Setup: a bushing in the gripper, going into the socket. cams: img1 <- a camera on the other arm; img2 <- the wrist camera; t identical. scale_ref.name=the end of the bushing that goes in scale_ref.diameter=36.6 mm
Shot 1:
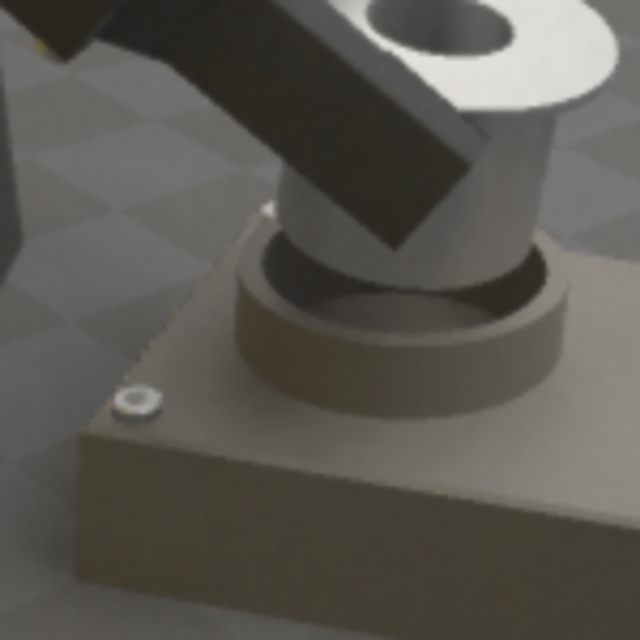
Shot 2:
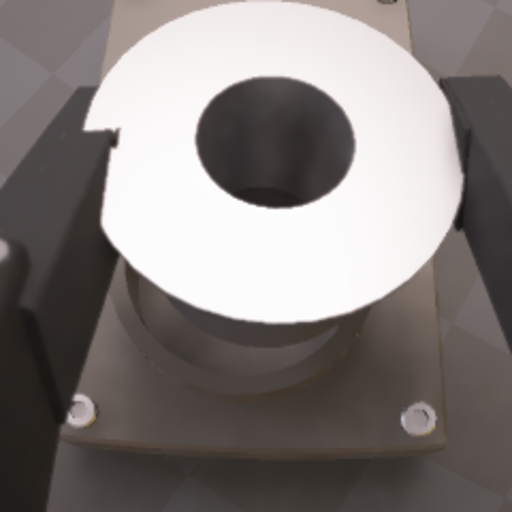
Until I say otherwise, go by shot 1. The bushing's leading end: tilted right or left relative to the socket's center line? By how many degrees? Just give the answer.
Left, 5 degrees
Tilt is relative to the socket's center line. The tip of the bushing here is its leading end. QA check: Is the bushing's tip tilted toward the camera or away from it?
The tip is tilted 4° away from the camera.
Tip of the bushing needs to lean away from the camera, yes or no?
No
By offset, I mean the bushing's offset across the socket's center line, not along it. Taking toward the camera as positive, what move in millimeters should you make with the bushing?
-3.7 mm
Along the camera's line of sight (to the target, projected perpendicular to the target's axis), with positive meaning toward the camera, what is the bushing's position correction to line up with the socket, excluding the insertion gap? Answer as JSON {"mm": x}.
{"mm": -3.7}
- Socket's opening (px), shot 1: [405, 262]
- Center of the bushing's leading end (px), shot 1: [405, 217]
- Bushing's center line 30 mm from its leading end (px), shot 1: [439, 24]
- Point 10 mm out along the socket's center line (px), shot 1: [410, 198]
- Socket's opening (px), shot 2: [241, 260]
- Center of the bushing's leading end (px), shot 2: [263, 241]
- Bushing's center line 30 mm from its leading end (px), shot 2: [275, 139]
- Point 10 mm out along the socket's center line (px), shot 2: [240, 240]
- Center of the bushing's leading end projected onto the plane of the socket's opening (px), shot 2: [263, 259]
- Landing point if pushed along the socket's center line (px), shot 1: [401, 274]
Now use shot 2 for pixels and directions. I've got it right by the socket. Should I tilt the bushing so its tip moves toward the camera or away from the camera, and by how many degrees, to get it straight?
Tip away from the camera, 6°
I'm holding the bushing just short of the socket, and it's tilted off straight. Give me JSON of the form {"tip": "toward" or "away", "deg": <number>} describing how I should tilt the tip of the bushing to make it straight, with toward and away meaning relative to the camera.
{"tip": "away", "deg": 6}
